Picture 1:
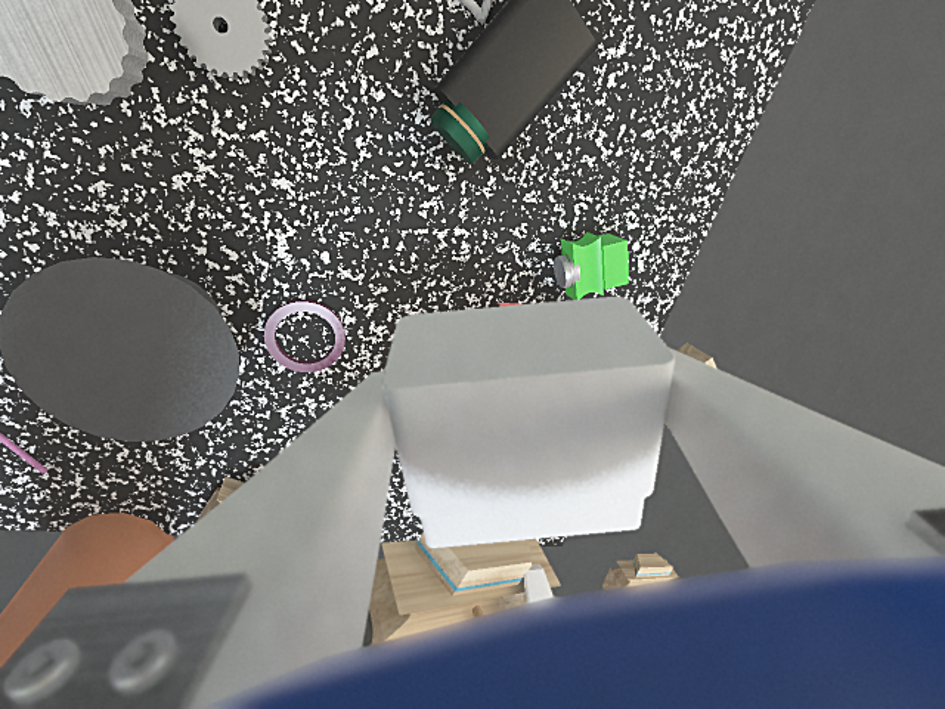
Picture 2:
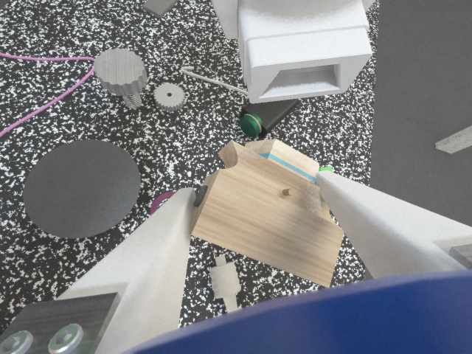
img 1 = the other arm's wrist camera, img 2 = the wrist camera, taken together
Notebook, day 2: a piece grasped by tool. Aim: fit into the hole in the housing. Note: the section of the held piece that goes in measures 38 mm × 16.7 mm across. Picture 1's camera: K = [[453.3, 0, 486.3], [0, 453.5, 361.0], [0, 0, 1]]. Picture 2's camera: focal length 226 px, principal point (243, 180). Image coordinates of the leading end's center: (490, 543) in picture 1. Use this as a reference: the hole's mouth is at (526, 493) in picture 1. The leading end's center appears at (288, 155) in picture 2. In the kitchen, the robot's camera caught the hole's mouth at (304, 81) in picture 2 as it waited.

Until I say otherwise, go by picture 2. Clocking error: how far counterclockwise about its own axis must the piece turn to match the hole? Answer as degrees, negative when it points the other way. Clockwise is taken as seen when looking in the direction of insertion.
21
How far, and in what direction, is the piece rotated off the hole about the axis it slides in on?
21 degrees clockwise
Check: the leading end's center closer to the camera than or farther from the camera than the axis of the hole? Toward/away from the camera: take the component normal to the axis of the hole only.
farther
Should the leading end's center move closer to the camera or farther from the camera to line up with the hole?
closer
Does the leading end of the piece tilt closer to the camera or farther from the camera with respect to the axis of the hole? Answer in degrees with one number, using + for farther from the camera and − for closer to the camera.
12
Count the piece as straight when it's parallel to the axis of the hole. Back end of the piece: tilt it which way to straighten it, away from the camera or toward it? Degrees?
Away from the camera, 12°
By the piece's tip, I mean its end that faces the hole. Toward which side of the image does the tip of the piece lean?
Right
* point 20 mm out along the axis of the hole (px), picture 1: (528, 544)
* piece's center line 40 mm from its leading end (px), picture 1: (442, 617)
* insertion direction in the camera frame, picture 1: [-0.07, -0.85, -0.52]
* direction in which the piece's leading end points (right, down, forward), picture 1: [0.41, -0.81, -0.42]
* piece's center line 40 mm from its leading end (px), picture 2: (258, 238)
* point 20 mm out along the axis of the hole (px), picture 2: (313, 121)
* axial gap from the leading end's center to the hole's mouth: 30.6 mm
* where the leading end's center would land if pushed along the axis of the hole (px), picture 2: (278, 96)
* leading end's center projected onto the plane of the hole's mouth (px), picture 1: (483, 470)
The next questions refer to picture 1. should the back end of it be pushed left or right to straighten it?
right
